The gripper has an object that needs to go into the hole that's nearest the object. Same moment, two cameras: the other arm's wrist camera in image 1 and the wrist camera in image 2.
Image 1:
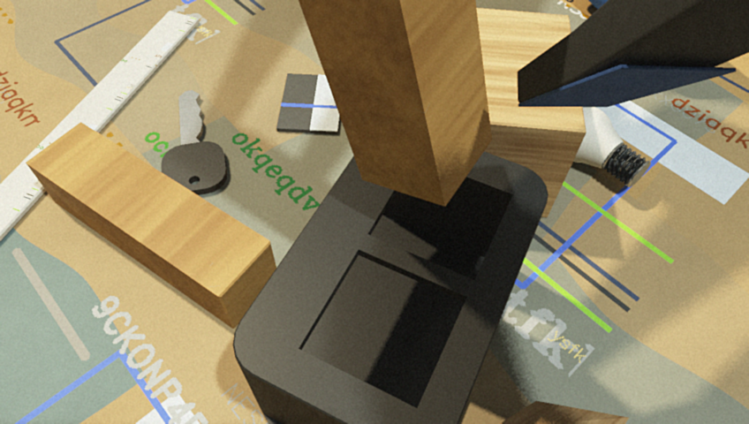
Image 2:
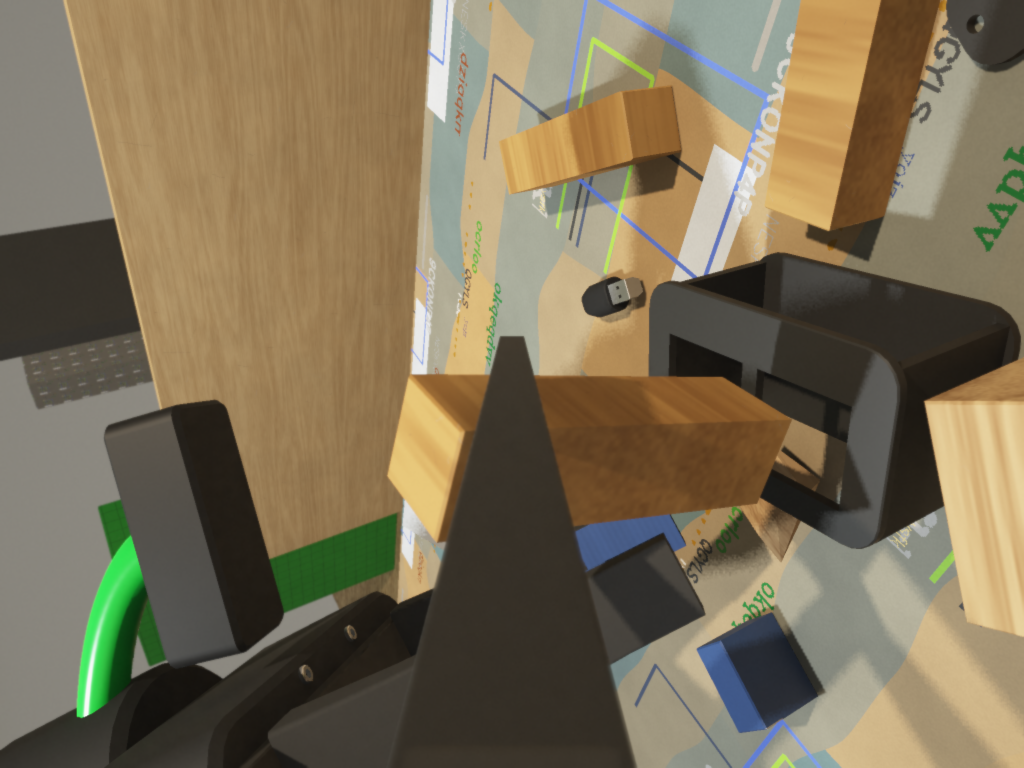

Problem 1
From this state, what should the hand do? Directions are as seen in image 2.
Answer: Swing the object's back end 12° toward the bottom of the picture and 11° to the far side, pivoting on its tip. Twist it 7° counterclockwise, as seen from its back end. Move the object 5.0 mm toward the bottom of the picture and 2.8 mm to the far side. Then slide it straight in.
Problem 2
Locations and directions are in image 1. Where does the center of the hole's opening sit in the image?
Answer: [442, 213]
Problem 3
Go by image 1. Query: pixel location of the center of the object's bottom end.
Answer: [427, 161]
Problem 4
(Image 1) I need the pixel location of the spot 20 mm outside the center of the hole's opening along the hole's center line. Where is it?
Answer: [451, 164]
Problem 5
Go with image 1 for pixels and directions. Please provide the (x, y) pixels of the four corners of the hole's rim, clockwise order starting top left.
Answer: [414, 156], [512, 194], [474, 280], [367, 234]
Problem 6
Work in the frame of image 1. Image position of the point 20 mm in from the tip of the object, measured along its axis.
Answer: [411, 92]
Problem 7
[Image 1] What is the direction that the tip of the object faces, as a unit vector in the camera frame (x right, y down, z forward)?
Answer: [0.23, 0.67, 0.71]
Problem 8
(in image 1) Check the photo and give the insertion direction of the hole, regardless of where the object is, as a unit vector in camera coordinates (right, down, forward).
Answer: [-0.02, 0.58, 0.81]
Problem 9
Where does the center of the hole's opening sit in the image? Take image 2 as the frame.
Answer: [796, 438]
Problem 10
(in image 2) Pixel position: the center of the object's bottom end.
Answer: [741, 439]
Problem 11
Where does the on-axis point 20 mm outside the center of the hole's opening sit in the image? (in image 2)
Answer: [739, 462]
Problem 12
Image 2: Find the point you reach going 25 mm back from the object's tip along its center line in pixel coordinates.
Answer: [665, 442]
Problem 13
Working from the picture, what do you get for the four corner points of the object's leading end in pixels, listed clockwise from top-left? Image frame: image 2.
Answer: [725, 380], [790, 420], [757, 500], [696, 455]
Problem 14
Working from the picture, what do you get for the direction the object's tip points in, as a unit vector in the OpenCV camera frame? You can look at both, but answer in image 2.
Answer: [0.83, 0.00, 0.55]
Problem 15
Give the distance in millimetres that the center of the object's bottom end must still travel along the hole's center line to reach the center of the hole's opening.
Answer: 18.9 mm
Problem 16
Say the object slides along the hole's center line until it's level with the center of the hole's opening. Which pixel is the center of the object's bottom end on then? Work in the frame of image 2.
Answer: [795, 416]
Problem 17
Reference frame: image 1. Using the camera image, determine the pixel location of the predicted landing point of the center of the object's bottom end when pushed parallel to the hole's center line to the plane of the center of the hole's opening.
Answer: [420, 208]
